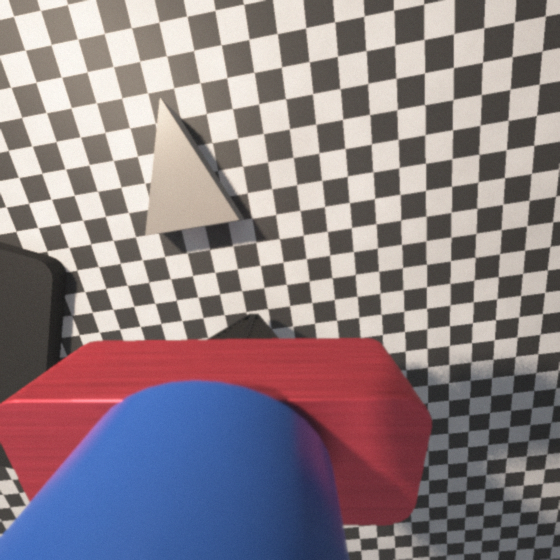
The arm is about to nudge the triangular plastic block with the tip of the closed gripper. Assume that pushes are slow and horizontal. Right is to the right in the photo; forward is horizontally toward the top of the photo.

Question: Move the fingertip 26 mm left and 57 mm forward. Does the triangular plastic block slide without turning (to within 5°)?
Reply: Yes

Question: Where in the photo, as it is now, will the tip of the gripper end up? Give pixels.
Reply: [200, 214]
